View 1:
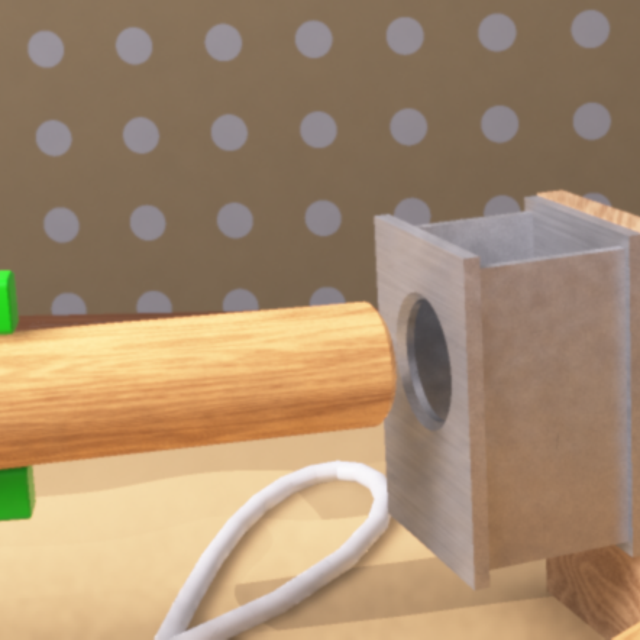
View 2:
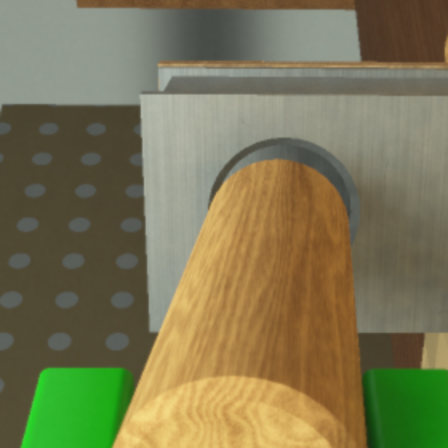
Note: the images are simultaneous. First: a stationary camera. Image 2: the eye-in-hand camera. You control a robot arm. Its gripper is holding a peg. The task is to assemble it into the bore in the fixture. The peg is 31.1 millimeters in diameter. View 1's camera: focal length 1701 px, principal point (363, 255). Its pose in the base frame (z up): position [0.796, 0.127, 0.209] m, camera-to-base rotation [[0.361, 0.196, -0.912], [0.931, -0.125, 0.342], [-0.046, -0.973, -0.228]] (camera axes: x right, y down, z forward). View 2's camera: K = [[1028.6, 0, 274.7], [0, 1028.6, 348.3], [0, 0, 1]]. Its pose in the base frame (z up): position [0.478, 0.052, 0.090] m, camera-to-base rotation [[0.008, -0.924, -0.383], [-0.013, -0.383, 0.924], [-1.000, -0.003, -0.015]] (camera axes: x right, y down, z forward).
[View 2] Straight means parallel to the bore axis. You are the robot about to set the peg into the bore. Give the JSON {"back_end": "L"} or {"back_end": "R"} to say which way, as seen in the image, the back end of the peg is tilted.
{"back_end": "L"}

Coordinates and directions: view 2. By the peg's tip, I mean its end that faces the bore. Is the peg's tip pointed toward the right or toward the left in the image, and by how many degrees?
Toward the right, 3.3°

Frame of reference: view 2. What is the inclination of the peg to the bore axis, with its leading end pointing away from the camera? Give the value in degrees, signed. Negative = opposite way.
0.3

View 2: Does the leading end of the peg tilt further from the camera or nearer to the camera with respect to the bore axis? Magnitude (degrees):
0.3° further

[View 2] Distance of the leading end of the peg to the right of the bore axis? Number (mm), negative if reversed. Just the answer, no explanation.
-1.5

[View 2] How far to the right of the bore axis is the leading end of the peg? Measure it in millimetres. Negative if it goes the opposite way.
-1.5

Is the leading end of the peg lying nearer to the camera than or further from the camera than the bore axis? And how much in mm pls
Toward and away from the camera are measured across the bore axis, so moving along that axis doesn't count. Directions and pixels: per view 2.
0.5 mm nearer

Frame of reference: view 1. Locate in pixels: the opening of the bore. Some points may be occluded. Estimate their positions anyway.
(423, 361)

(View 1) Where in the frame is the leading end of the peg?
(375, 363)

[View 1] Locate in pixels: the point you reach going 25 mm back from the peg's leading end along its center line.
(280, 372)

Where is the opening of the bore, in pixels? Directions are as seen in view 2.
(284, 213)

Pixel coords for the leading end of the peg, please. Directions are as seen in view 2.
(278, 227)

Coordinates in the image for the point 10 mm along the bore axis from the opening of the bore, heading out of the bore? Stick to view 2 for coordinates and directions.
(284, 225)

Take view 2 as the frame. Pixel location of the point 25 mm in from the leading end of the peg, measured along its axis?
(273, 261)

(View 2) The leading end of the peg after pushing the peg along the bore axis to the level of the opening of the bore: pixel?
(277, 212)

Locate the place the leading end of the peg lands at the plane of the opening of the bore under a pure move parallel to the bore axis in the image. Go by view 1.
(423, 356)
